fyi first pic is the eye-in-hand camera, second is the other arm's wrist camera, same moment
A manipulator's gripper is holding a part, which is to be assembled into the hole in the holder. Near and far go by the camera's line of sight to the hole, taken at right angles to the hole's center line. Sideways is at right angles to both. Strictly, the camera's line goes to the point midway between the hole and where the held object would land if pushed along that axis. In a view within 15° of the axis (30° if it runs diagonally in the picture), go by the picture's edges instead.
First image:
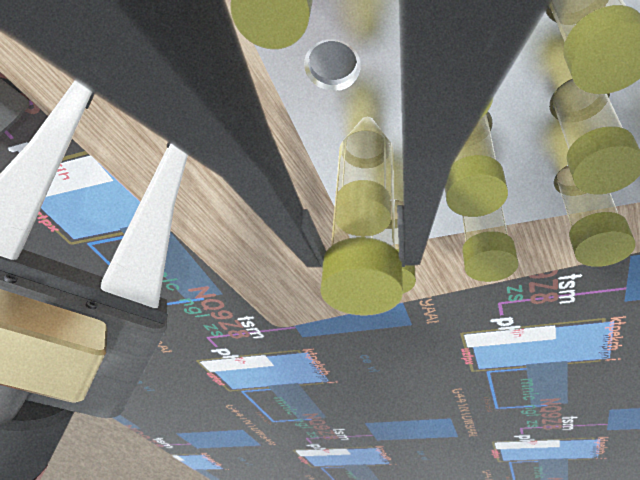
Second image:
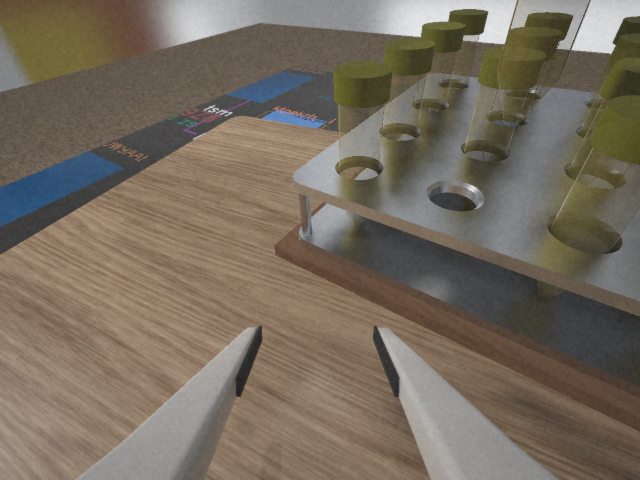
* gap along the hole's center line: 26.3 mm
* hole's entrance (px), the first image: [332, 65]
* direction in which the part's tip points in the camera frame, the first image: [0.08, -0.76, 0.64]
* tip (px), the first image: [367, 121]
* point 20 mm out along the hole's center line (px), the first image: [328, 97]
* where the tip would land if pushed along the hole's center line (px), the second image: [488, 188]
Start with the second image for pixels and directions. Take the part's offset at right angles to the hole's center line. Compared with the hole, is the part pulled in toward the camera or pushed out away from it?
Pushed out
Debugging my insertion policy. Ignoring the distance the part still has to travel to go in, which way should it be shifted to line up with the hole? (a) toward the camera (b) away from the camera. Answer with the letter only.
a
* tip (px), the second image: [510, 123]
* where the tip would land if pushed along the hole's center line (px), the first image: [368, 79]
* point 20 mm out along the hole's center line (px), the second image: [467, 147]
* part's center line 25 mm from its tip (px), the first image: [365, 170]
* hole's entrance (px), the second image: [454, 194]
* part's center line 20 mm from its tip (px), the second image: [532, 59]
